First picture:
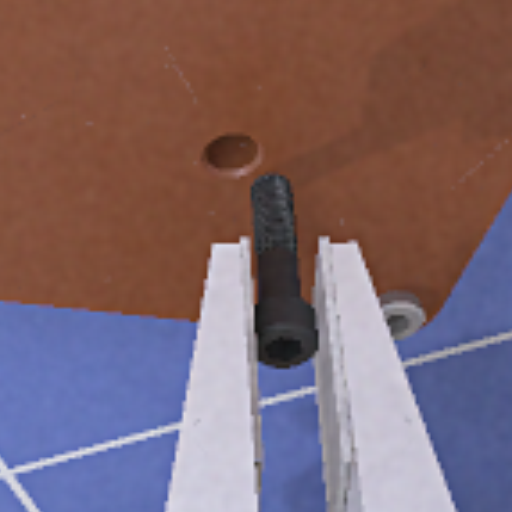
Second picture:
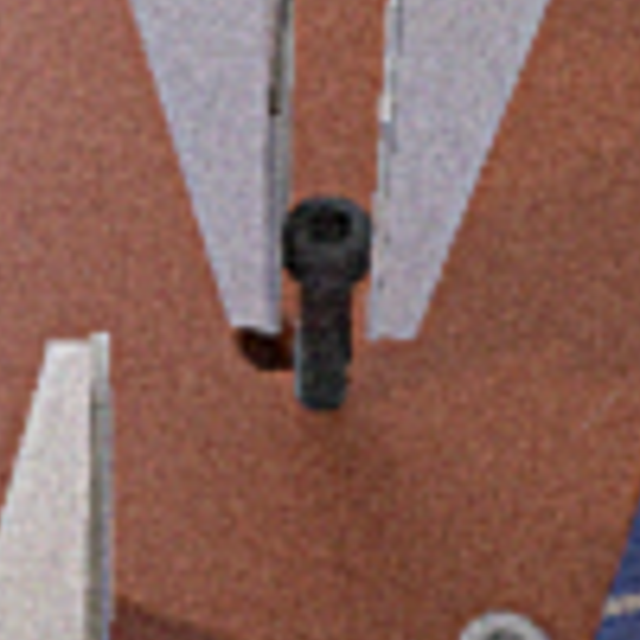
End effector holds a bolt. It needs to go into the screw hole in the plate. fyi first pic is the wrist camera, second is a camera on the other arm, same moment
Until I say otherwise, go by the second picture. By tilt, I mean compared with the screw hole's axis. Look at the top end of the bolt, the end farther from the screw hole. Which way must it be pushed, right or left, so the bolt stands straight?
Right

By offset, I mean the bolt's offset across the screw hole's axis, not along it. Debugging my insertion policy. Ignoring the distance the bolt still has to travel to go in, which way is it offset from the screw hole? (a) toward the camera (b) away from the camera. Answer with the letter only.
a

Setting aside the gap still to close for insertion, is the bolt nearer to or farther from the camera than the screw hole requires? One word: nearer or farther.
nearer

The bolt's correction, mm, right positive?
-4.1 mm

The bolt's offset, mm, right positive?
4.1 mm

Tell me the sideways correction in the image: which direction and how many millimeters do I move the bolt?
Left, 4.1 mm
